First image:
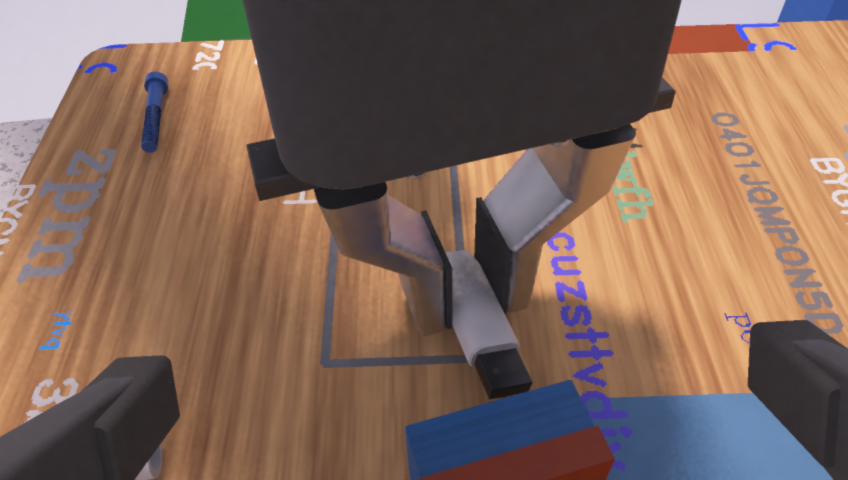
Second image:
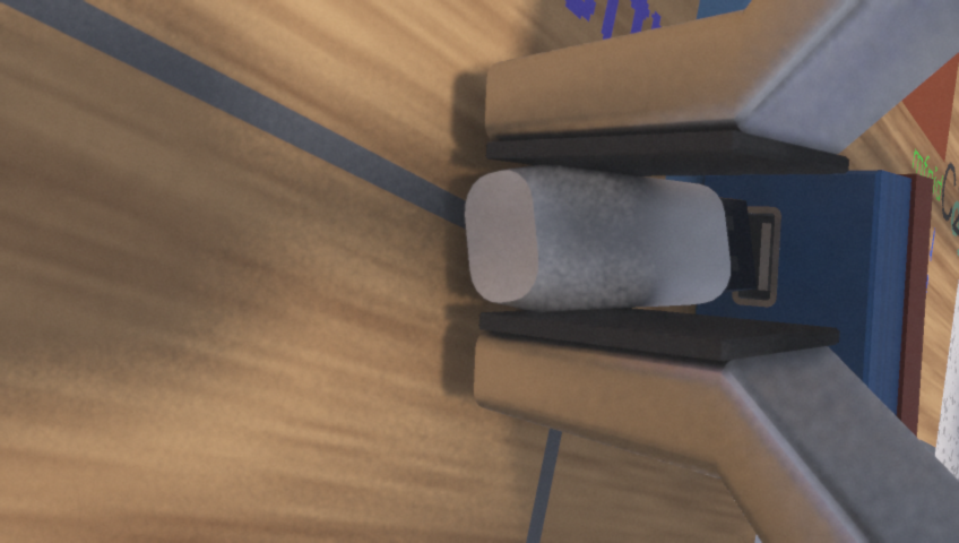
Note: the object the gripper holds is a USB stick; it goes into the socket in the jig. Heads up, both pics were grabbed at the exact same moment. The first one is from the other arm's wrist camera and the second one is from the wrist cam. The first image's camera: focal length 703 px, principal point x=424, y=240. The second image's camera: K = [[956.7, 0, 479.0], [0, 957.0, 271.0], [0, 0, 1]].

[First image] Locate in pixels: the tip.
x=511, y=391
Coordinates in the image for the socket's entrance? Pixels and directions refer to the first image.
x=518, y=422
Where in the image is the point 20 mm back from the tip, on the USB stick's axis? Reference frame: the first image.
x=484, y=333
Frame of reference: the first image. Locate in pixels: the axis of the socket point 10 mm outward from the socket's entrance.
x=505, y=389
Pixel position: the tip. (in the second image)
x=737, y=246
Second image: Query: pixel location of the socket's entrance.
x=756, y=256
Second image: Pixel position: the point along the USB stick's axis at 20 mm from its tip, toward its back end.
x=658, y=243
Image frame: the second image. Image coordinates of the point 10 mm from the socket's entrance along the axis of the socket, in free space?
x=725, y=254
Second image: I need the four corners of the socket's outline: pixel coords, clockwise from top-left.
x=743, y=212, x=775, y=213, x=770, y=300, x=738, y=298
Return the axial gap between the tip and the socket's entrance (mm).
9
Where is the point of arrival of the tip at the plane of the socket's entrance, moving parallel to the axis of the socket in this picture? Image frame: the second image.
x=763, y=248
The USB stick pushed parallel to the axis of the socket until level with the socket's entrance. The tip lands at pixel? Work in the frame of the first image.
x=523, y=419
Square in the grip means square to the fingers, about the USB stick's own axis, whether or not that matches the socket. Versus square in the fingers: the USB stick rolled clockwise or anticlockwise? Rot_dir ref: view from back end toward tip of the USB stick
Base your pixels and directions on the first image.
anticlockwise
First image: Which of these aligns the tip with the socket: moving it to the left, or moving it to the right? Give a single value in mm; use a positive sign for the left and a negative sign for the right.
+1
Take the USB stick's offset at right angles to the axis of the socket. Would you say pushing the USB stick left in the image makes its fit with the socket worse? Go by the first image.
No
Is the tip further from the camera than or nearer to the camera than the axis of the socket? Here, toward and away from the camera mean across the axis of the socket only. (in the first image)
nearer
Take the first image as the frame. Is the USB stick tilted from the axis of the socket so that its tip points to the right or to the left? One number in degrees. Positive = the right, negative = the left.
+1
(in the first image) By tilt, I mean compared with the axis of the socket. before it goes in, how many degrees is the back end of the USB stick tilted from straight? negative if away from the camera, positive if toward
-2°
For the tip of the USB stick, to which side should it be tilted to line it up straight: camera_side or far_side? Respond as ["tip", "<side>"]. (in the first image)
["tip", "far_side"]
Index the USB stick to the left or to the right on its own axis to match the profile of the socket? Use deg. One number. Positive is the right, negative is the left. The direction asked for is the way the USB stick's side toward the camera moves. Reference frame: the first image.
-10
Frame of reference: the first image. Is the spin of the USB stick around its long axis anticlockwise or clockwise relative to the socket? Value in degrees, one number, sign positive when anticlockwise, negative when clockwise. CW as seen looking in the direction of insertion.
+10
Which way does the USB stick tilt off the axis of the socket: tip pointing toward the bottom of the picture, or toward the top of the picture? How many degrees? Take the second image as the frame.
1° up
